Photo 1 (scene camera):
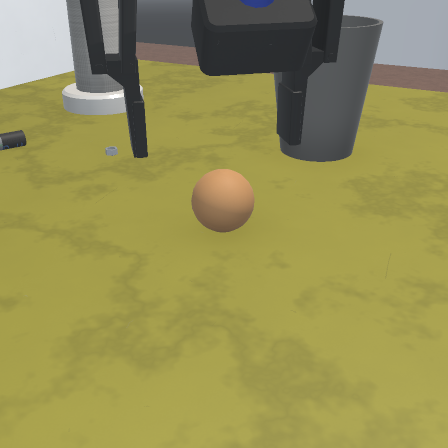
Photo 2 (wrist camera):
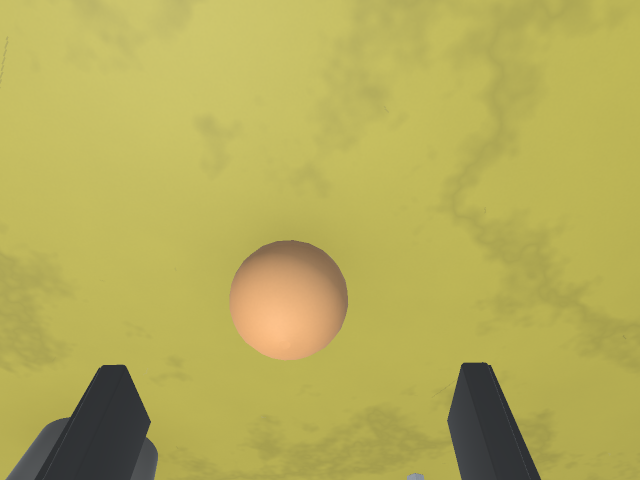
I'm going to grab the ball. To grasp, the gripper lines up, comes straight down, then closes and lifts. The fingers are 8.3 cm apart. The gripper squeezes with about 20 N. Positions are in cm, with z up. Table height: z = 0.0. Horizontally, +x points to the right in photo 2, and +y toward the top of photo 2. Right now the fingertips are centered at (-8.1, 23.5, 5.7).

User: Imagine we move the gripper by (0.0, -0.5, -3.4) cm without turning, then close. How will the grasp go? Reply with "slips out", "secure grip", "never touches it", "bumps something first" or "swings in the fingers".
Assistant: secure grip

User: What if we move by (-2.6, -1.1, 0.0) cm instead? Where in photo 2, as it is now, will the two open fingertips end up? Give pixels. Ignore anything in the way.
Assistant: (58, 417) and (352, 416)

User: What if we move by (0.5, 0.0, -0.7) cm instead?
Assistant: (165, 372) and (464, 370)

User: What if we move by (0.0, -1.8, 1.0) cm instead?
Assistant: (143, 468) and (450, 467)

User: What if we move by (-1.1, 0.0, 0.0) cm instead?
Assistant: (97, 394) and (409, 392)
